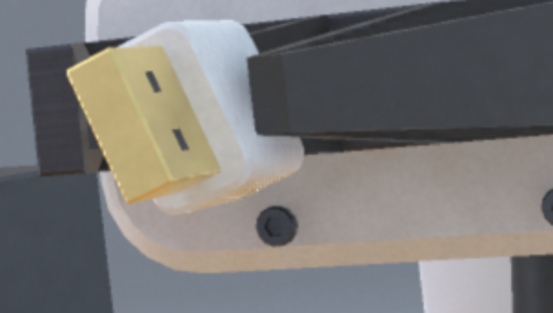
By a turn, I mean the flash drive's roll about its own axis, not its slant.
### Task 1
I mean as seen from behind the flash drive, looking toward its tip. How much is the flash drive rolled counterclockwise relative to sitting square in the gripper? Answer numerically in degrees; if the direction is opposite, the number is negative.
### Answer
-20
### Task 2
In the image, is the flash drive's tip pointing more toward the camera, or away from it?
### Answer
Toward
